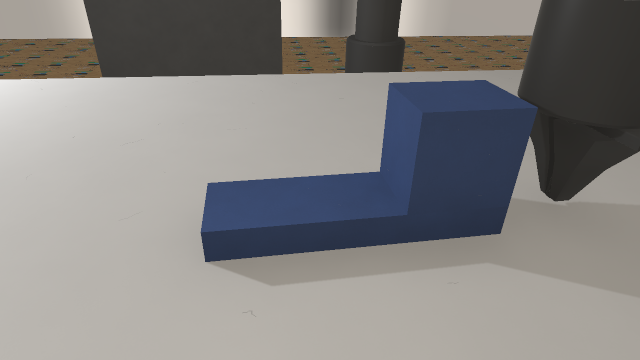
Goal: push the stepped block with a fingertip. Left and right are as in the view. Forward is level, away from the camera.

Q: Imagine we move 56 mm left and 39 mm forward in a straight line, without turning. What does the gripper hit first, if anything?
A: The stepped block
